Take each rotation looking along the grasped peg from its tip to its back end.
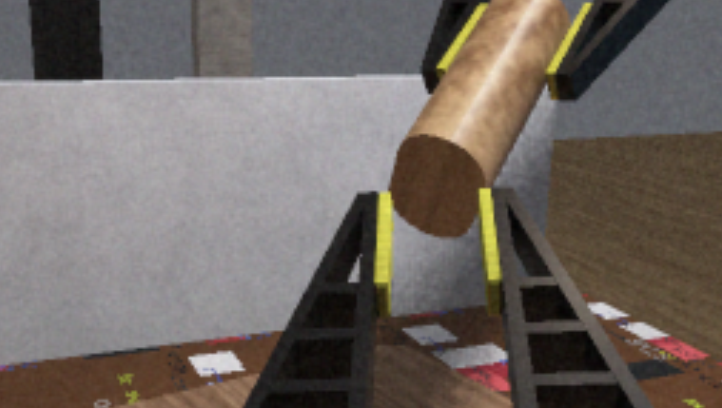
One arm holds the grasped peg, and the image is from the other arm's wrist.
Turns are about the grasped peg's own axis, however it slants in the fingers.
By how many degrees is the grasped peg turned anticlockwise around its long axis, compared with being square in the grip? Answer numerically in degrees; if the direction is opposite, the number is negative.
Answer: -28
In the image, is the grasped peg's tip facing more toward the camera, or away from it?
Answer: toward
